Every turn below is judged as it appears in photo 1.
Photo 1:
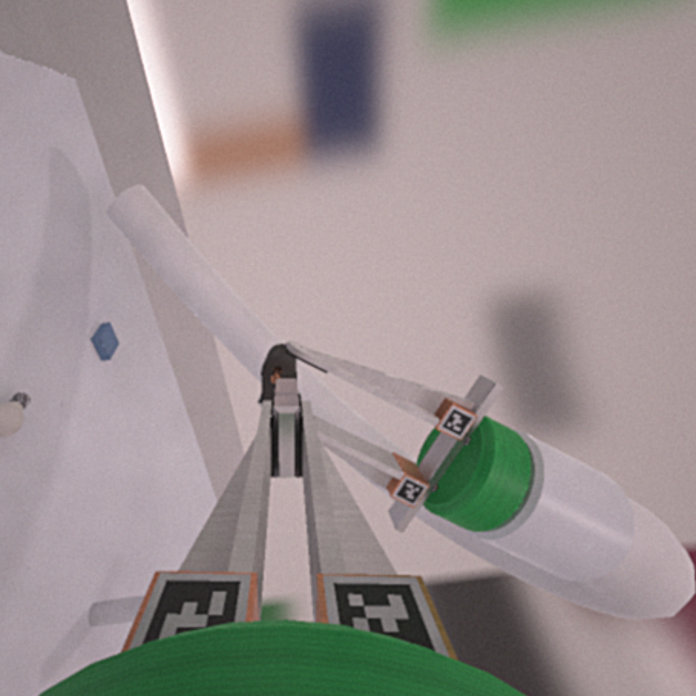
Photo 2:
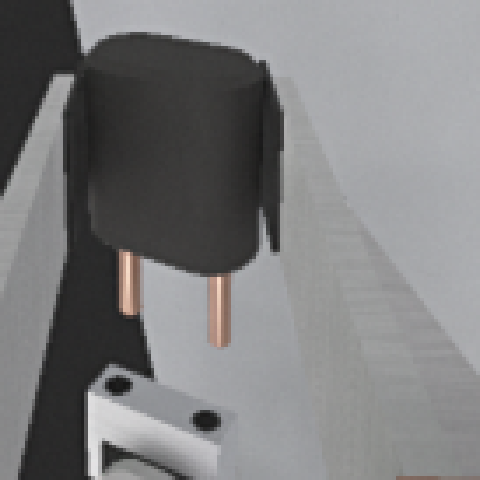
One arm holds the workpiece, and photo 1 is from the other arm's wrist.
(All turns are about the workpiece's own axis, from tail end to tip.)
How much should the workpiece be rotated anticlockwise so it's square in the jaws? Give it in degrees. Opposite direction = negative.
-28
